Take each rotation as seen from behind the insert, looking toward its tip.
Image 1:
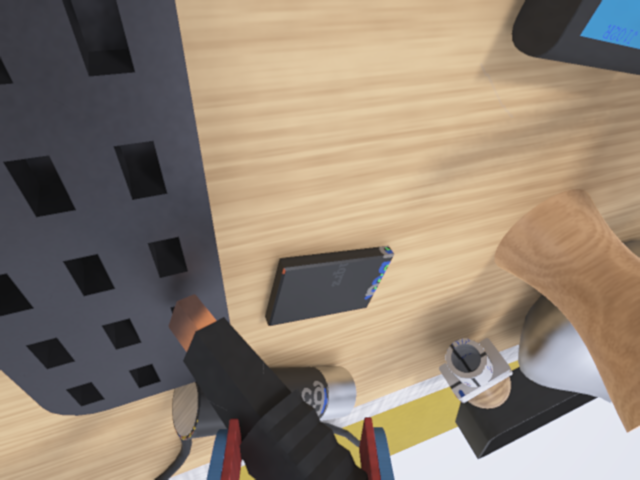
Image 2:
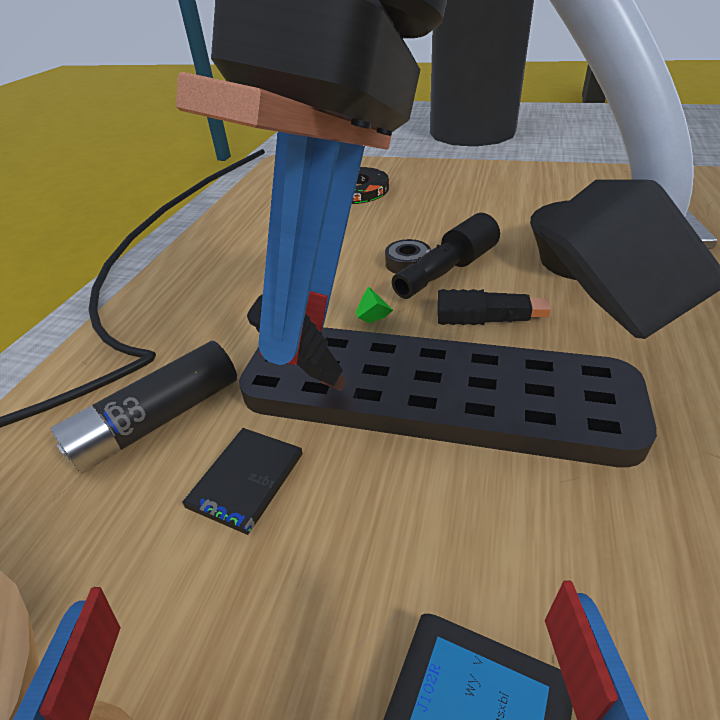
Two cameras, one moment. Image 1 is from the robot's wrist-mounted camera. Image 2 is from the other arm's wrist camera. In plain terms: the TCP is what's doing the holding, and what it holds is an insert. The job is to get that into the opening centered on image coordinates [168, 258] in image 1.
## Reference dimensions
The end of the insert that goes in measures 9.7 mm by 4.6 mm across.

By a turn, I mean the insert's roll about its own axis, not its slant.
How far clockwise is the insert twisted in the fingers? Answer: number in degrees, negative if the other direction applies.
31
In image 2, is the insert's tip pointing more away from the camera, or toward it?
Away
